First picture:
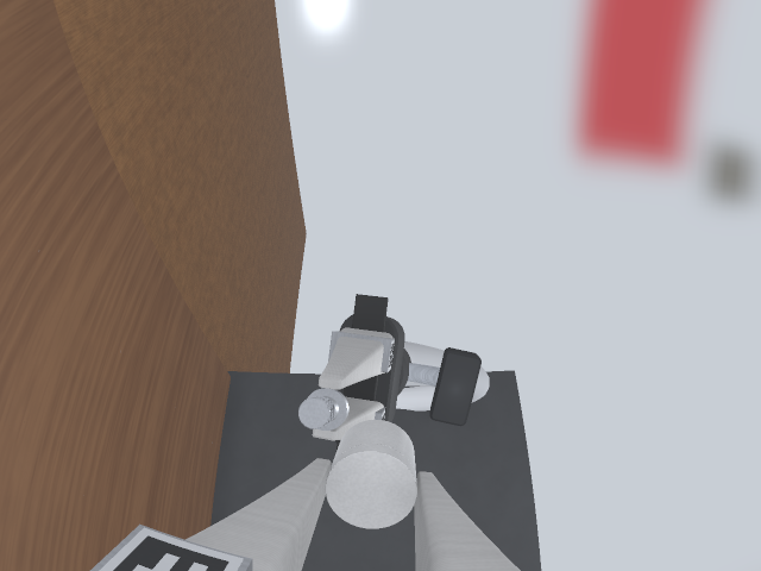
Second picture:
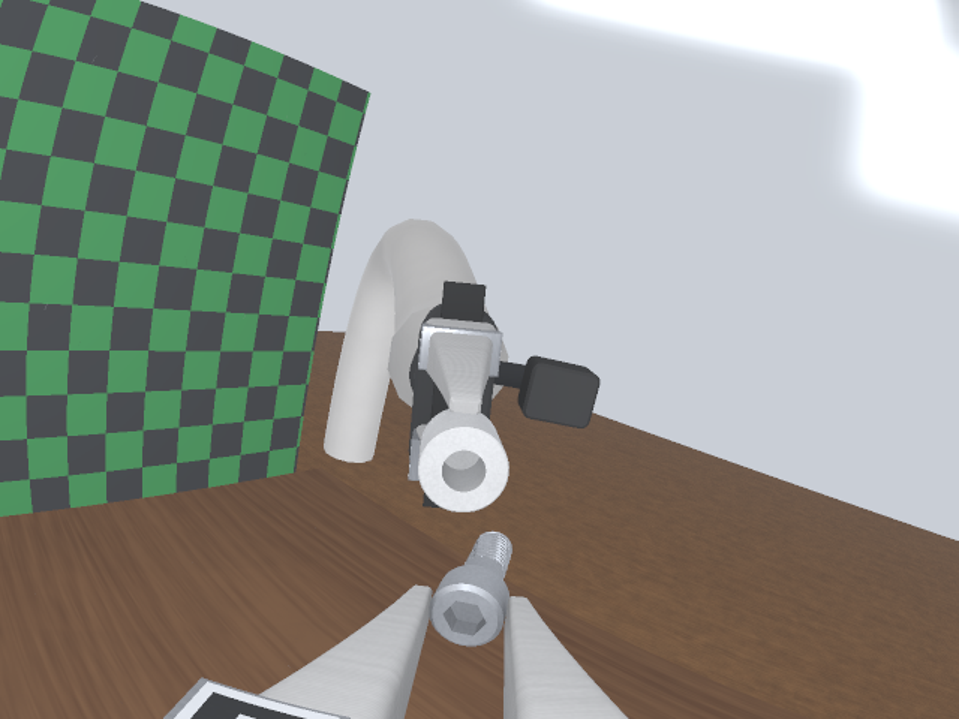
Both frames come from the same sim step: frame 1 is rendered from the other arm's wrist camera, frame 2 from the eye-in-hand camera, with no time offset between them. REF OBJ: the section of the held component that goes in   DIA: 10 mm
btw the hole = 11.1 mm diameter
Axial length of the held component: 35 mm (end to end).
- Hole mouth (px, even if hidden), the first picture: (376, 454)
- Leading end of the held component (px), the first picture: (313, 413)
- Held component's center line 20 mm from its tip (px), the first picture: (323, 410)
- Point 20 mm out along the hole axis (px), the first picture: (379, 430)
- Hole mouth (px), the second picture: (463, 471)
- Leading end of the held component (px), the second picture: (493, 547)
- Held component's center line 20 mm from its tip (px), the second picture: (479, 583)
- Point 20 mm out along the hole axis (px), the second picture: (468, 501)
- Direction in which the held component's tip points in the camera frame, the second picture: [0.22, -0.08, 0.97]
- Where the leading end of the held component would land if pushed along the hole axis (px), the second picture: (493, 545)
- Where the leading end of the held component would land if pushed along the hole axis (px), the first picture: (313, 414)

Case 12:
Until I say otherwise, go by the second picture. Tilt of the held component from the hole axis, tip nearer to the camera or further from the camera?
Further

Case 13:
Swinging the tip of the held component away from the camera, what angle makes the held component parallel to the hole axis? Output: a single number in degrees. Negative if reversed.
-4

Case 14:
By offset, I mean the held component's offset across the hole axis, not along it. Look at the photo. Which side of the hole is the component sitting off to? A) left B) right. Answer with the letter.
B

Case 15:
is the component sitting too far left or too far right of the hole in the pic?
too far right

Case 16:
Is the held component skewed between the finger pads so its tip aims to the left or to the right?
Right

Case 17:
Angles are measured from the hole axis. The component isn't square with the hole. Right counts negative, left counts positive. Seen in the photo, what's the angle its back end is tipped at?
15°

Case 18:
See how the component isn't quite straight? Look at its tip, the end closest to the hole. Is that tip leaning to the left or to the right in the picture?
Right

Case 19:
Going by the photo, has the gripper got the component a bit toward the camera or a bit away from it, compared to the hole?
A bit away from the camera, 22 mm.

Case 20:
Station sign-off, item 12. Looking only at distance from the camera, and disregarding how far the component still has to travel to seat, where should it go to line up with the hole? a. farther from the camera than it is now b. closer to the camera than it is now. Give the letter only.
b

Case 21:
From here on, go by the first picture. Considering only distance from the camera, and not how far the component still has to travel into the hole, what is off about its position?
It is too close to the camera

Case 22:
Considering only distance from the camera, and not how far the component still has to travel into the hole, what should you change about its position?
Move it farther from the camera

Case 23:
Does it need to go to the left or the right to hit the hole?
right
